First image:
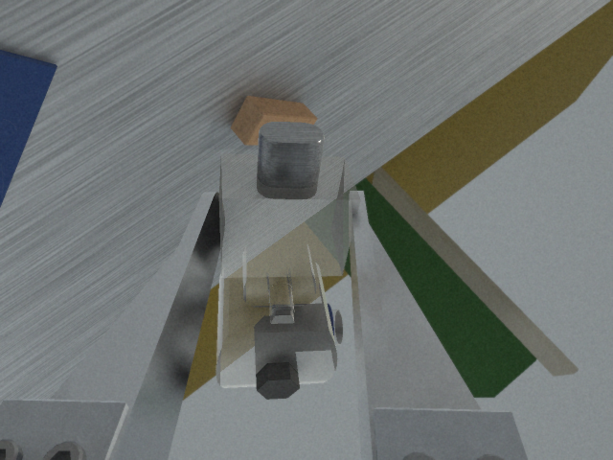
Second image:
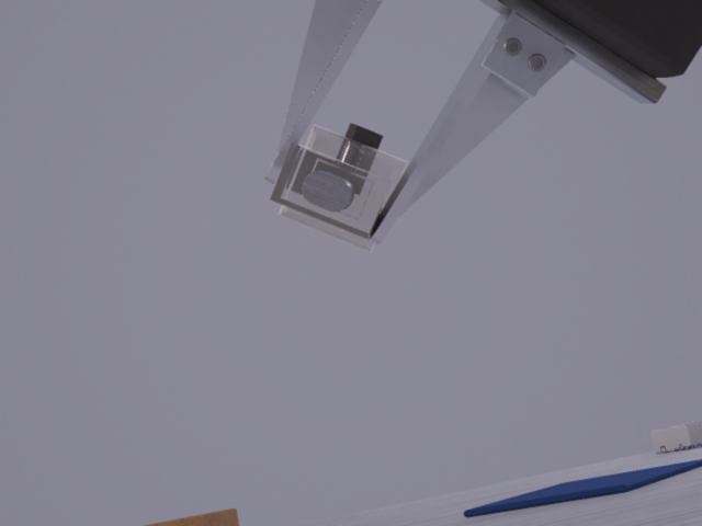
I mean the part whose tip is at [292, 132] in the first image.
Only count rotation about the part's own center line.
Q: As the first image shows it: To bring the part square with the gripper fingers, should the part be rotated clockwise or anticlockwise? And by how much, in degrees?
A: 9° clockwise
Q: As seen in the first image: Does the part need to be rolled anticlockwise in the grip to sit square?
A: no
